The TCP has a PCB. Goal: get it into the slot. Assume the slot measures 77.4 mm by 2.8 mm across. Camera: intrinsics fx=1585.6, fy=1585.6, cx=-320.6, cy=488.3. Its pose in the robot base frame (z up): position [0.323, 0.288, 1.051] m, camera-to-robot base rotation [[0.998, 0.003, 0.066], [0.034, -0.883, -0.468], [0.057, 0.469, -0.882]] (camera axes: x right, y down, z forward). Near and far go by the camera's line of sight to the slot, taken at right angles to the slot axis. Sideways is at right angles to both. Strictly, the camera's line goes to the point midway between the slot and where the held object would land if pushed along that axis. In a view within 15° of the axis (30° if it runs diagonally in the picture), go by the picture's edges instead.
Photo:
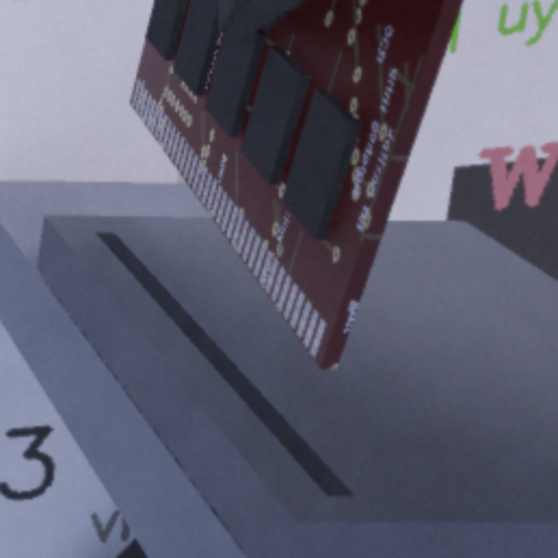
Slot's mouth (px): (201, 340)
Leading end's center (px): (214, 214)
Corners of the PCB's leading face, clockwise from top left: (131, 108), (143, 109), (330, 363), (313, 361)
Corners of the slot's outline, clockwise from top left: (96, 233), (115, 234), (352, 493), (324, 493)
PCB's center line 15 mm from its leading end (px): (250, 85)
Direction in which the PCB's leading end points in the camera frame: [-0.09, 0.84, 0.53]
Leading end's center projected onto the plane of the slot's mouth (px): (190, 333)
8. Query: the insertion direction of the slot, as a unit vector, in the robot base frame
[0.00, -1.00, 0.00]
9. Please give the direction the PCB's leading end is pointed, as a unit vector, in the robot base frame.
[-0.05, -1.00, -0.08]
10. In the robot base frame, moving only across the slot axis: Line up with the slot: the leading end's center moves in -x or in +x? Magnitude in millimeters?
0.7 mm +x
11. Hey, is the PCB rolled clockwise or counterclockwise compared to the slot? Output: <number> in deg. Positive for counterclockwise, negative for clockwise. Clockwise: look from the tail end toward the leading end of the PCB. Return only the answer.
-3
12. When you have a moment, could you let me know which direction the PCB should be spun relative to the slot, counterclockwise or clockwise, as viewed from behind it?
Counterclockwise
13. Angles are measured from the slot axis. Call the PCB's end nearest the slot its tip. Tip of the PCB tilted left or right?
Left
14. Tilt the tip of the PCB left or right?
Right
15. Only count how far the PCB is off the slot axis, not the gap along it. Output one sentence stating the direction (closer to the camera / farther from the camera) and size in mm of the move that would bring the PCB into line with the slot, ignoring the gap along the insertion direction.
Move it 1.4 mm closer to the camera.
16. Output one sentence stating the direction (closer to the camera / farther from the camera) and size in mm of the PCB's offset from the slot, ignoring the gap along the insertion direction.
The PCB is 1.4 mm farther from the camera.
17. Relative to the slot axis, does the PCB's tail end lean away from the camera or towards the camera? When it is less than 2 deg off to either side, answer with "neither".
Towards
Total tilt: 5 deg
